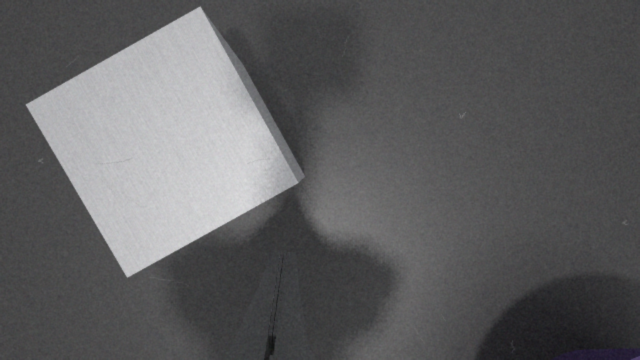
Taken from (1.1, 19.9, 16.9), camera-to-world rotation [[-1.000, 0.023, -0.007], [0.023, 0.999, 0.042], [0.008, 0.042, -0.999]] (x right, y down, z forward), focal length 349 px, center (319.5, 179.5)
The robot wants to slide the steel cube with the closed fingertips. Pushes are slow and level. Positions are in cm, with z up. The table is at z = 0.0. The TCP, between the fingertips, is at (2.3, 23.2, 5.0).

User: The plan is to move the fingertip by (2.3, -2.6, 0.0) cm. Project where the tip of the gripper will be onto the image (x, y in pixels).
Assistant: (213, 185)

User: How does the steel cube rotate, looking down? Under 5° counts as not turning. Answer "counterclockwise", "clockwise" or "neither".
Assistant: neither
